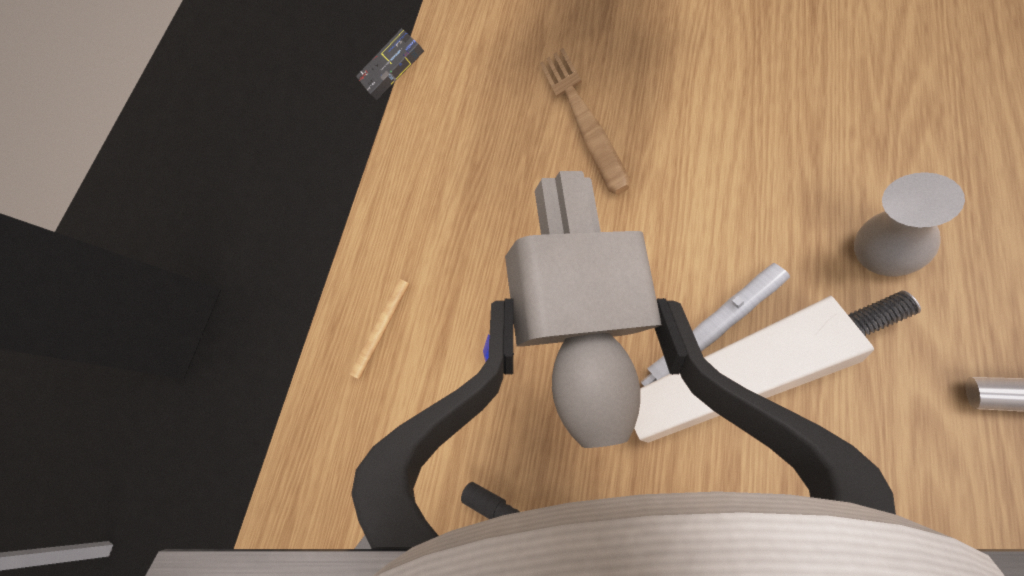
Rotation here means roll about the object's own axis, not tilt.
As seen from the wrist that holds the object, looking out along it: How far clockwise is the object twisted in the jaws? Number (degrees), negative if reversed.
13

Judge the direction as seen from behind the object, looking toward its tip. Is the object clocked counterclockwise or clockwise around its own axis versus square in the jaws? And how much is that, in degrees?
clockwise, 13°
